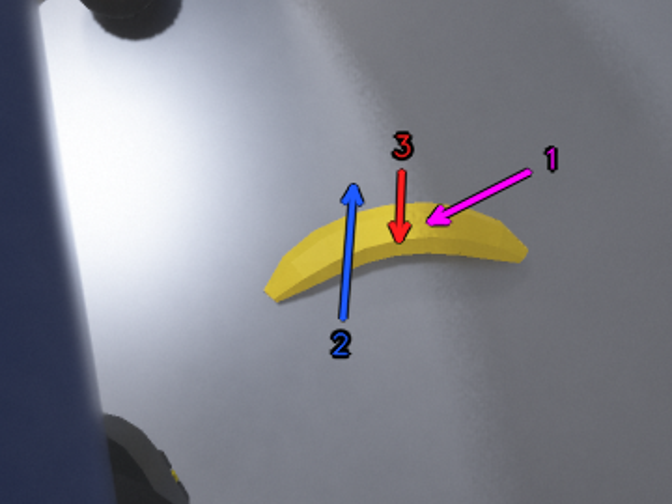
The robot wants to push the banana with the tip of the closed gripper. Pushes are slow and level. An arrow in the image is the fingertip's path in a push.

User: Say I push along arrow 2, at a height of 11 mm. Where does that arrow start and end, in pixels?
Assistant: From (343, 318) to (353, 187)

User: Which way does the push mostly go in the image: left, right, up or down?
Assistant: up

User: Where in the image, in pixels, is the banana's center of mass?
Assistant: (393, 240)

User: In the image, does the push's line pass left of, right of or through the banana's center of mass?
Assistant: Left of it

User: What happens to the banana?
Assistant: It slides, and turns clockwise by about 50° (seen from above).
